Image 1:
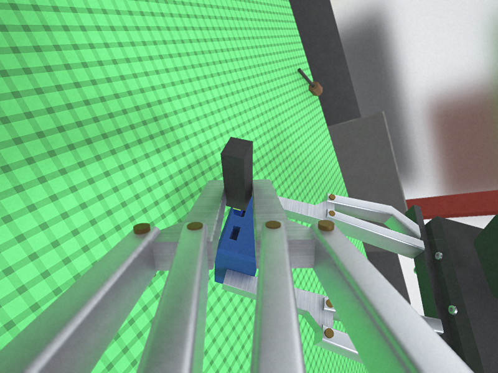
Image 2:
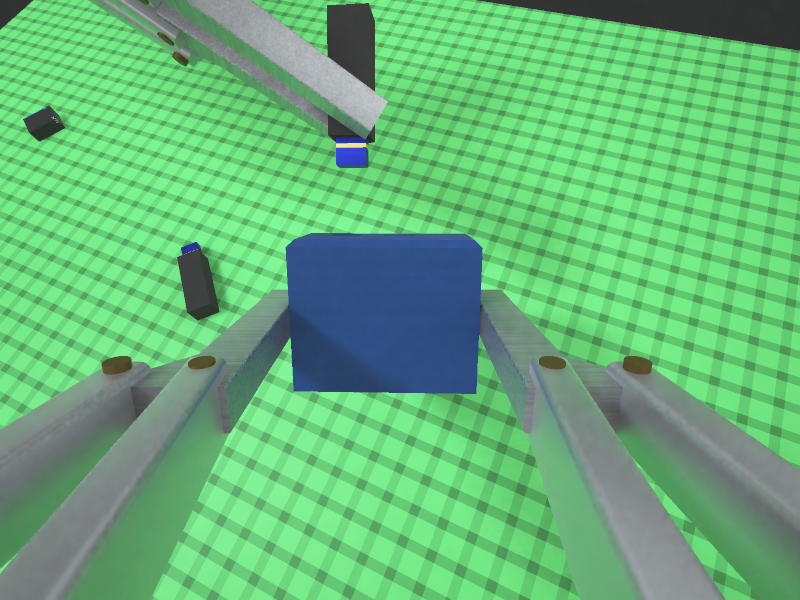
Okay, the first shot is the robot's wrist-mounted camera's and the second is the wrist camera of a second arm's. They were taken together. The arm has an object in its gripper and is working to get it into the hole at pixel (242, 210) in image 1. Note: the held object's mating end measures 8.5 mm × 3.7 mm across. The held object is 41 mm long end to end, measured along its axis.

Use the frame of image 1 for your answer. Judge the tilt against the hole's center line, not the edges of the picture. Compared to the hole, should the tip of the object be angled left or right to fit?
Left.
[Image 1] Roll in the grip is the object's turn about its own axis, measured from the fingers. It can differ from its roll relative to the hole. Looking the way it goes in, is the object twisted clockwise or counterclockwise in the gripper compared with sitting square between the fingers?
It's twisted clockwise in the gripper.
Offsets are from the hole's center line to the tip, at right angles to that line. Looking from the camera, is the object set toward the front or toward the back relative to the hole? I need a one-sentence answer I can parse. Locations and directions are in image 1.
It is set toward the front.
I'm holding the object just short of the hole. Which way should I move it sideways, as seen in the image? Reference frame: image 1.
Right.
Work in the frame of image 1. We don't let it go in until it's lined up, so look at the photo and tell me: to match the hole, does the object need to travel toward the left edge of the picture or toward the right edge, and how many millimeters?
Toward the right edge, 1 mm
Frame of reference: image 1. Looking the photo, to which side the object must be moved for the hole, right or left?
Right
